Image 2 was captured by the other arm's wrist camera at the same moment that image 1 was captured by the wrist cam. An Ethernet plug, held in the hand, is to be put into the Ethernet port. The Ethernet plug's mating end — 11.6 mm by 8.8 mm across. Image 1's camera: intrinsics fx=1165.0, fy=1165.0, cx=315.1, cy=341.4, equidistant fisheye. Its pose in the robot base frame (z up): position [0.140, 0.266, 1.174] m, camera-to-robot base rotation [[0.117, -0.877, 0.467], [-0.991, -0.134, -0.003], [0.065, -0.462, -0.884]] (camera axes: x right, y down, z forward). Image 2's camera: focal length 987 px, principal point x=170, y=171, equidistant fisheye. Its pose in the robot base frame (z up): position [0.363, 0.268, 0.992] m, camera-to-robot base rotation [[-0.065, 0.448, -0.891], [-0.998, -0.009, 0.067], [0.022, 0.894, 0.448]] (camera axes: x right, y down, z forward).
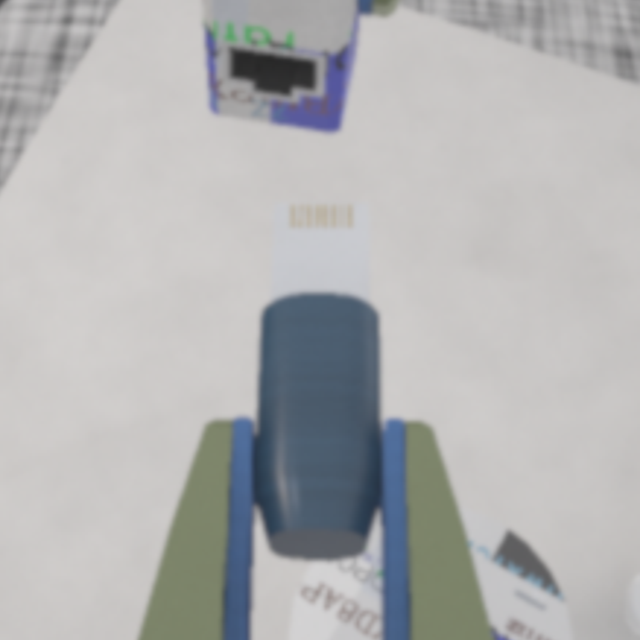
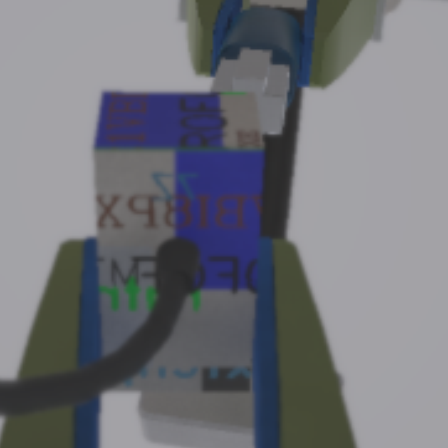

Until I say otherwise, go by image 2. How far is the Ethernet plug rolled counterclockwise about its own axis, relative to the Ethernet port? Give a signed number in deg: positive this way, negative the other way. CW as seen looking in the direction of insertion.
+2

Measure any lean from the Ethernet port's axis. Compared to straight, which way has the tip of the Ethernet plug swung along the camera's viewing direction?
Toward the camera

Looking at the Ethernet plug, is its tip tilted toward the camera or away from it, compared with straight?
toward

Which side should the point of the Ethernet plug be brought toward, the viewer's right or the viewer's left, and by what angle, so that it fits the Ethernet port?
The viewer's right, 9°

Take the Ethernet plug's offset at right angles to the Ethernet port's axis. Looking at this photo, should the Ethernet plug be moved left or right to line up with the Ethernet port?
It should be moved left.

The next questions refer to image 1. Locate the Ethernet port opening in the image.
x=272, y=69

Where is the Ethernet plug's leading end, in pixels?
x=321, y=217

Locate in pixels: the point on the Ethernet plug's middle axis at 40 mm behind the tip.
x=317, y=518

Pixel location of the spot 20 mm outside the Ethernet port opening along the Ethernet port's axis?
x=242, y=191

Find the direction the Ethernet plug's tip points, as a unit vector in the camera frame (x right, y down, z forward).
[0.01, -0.87, 0.49]

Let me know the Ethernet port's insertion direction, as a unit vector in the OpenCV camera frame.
[0.17, -0.89, 0.41]

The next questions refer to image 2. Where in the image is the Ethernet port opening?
x=178, y=184

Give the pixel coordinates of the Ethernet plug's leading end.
x=245, y=112

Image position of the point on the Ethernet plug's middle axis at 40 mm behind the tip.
x=265, y=37

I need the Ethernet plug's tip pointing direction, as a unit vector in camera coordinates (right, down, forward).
[-0.17, 0.41, -0.90]

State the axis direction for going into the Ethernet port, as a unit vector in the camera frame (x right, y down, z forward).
[-0.01, 0.50, -0.87]

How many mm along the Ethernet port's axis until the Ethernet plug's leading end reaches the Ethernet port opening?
21.7 mm

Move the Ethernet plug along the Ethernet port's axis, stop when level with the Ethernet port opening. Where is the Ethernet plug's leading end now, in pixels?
x=255, y=183

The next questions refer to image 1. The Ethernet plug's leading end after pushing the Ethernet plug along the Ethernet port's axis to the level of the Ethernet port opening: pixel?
x=349, y=82
